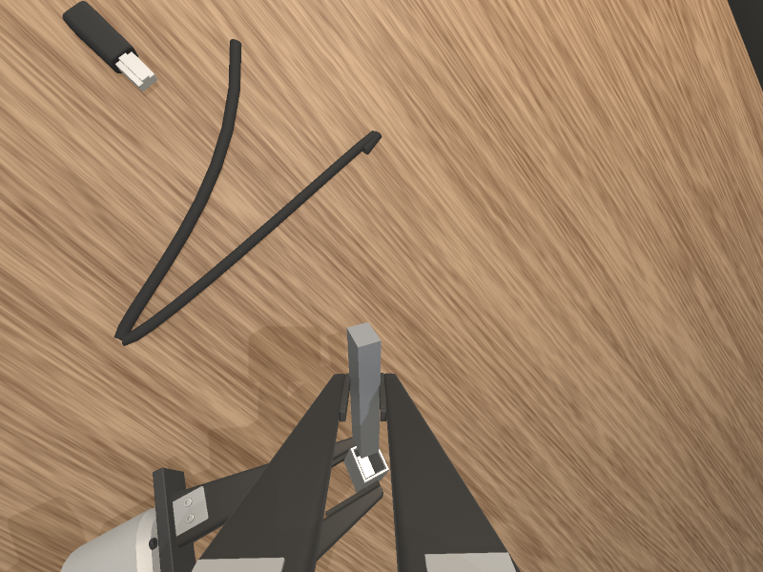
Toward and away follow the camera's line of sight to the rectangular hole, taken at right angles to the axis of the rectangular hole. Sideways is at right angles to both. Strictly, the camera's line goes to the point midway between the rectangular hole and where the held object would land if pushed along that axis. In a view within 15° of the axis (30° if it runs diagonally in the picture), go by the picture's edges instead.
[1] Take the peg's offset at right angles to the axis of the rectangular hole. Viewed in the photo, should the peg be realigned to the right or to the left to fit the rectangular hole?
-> Right

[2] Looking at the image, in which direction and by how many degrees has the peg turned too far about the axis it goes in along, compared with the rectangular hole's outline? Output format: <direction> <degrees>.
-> clockwise 5.5

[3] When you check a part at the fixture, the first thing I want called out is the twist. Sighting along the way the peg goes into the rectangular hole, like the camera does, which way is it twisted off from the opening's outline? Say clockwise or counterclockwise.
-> clockwise

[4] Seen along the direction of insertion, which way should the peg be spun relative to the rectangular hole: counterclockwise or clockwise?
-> It should be spun counterclockwise.

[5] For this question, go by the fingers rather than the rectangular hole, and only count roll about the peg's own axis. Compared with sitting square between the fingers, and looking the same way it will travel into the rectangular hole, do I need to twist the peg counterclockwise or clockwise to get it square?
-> clockwise

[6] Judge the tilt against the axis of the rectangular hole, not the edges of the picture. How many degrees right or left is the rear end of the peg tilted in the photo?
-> 17.4° left.

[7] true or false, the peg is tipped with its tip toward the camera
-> true

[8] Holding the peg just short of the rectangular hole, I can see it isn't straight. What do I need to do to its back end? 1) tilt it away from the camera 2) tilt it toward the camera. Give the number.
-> 2
